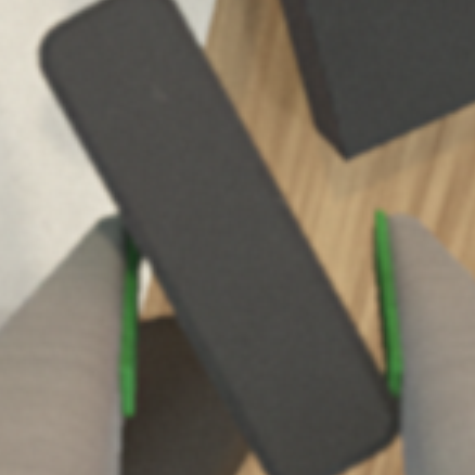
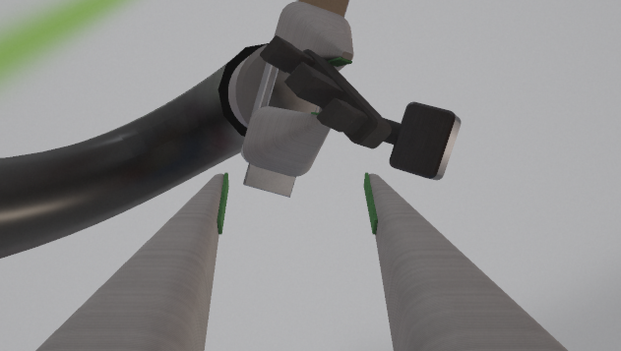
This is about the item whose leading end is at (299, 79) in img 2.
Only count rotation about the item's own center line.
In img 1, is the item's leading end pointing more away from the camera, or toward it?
away

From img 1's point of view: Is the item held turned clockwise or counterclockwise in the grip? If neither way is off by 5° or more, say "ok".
counterclockwise

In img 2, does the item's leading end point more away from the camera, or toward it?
toward

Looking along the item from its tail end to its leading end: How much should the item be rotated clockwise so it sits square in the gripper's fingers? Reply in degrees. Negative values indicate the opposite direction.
29

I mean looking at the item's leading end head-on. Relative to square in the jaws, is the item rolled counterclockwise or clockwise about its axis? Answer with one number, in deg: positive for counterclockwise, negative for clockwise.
-29
